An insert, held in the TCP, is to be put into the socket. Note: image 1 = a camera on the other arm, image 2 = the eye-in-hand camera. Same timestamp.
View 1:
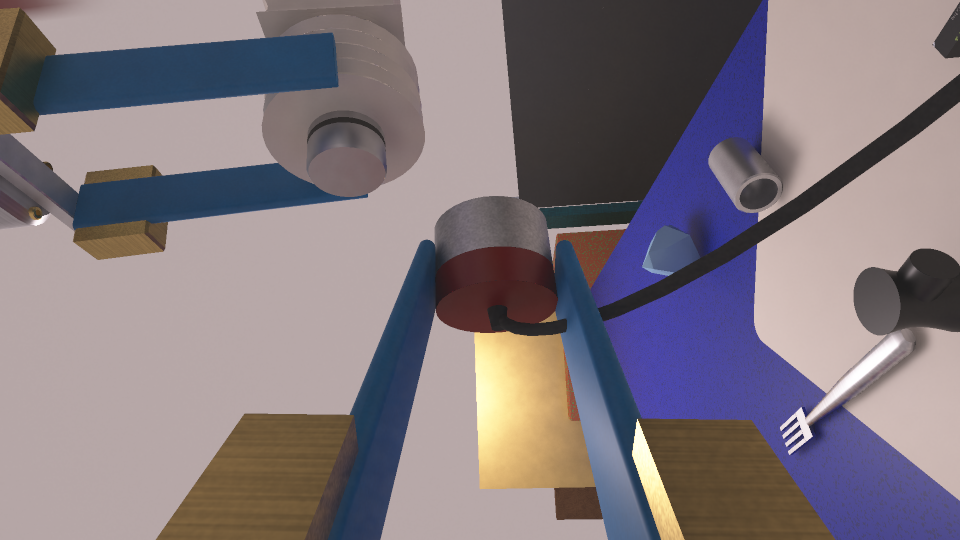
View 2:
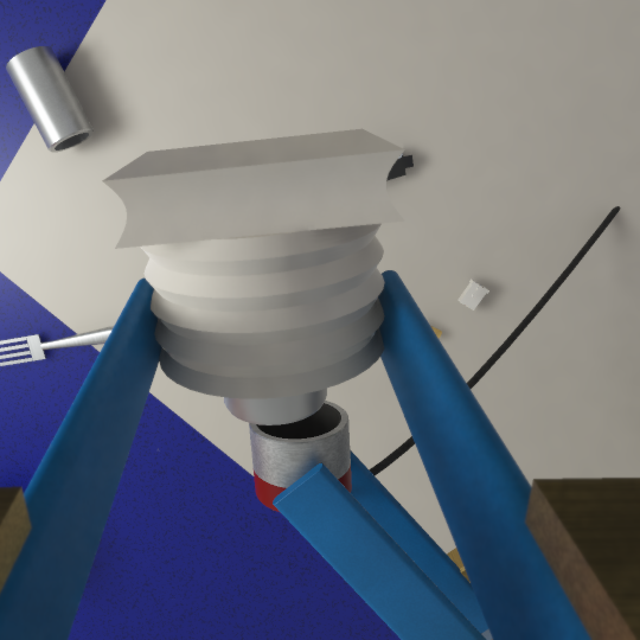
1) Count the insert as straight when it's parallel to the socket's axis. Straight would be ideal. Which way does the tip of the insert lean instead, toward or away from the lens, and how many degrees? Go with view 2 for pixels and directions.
Away from the lens, 5°
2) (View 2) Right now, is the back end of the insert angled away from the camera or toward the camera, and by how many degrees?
Toward the camera, 5 degrees
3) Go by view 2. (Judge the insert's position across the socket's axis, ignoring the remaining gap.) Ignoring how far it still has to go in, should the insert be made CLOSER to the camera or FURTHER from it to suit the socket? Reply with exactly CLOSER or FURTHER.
FURTHER
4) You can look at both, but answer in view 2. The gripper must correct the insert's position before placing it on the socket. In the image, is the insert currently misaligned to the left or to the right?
To the left
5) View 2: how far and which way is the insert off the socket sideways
6.4 mm left
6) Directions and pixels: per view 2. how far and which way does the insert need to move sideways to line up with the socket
6.4 mm right
